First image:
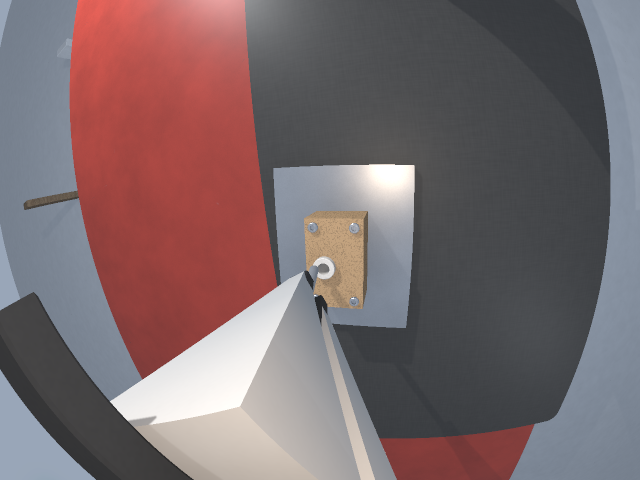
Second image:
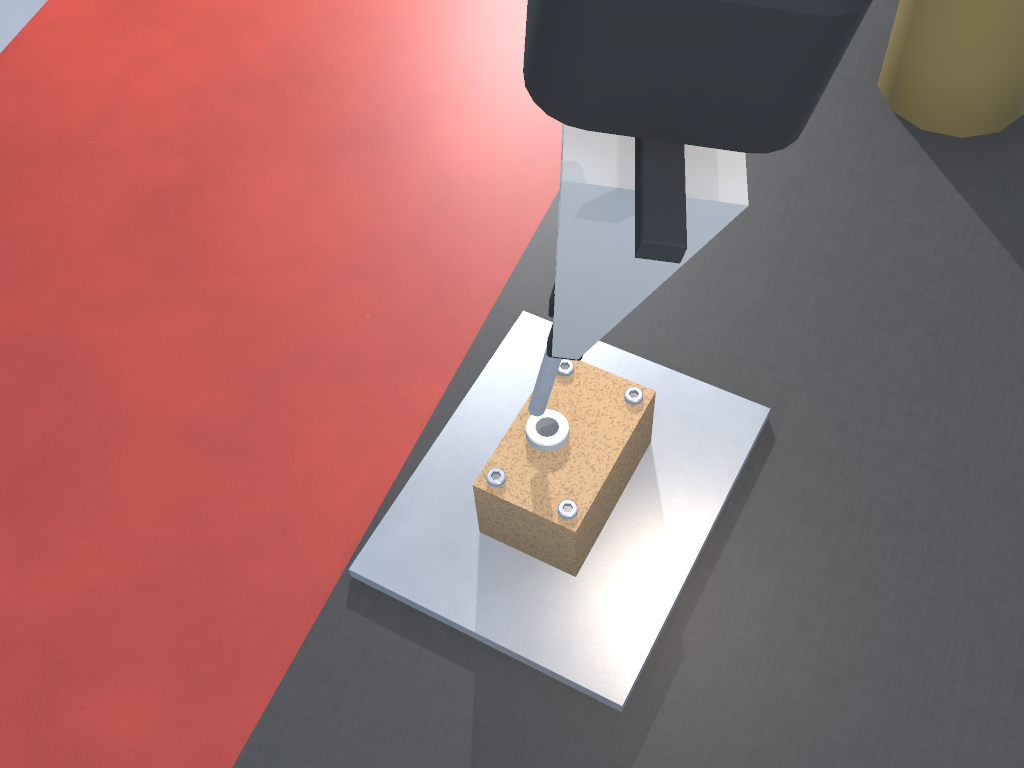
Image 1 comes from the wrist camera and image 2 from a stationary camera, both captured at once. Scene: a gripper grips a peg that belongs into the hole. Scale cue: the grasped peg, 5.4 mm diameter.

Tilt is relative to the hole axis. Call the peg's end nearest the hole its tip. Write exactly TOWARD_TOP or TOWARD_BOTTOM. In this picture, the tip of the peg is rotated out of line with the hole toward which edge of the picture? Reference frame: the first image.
TOWARD_BOTTOM
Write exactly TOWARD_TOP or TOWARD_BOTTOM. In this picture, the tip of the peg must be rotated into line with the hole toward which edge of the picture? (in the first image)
TOWARD_TOP
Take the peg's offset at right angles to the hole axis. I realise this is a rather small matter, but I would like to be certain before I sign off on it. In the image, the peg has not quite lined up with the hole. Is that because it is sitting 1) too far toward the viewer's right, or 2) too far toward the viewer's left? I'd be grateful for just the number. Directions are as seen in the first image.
2
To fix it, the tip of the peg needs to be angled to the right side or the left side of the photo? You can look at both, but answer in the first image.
It needs to be angled to the right side.
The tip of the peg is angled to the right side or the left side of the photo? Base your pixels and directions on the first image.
It is angled to the left side.
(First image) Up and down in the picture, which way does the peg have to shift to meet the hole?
Down
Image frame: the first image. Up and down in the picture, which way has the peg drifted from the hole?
Up
